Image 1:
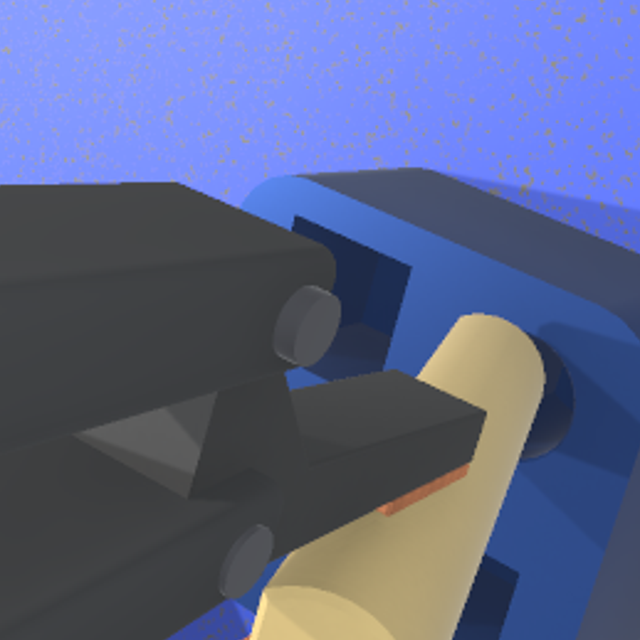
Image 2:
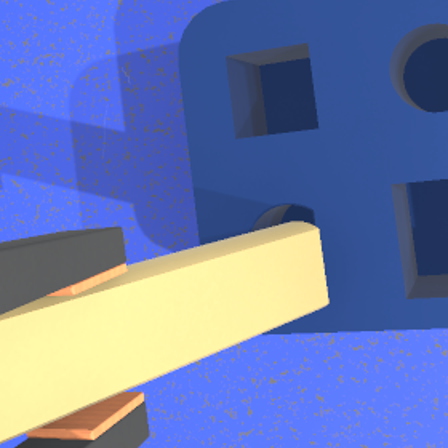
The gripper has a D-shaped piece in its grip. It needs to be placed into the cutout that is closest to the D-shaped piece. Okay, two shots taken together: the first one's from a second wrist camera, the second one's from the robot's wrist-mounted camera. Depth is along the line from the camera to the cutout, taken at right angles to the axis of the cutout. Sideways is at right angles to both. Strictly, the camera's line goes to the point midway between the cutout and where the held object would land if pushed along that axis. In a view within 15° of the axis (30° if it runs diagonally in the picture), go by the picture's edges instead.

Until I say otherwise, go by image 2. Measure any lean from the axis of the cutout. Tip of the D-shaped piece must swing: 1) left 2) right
1

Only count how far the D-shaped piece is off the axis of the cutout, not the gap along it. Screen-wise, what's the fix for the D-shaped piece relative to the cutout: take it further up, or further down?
Take it further up on the screen.

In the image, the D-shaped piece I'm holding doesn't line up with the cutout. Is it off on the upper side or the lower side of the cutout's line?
lower

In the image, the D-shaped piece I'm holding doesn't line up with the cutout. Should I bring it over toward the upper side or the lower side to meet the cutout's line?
upper

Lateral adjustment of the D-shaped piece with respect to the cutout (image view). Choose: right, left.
Left

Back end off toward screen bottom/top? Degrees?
Toward screen bottom, 4°
